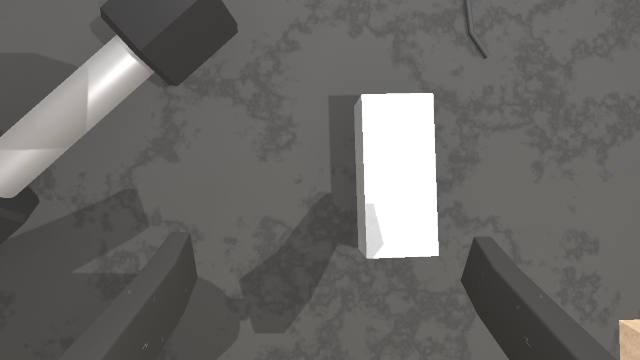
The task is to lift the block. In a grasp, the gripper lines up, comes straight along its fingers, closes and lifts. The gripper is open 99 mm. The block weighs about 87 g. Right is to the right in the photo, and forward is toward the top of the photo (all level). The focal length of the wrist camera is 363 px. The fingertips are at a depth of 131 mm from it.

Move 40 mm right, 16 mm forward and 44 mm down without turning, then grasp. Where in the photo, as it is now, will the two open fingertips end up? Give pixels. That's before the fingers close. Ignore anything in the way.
(306, 204) and (508, 207)

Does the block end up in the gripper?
No
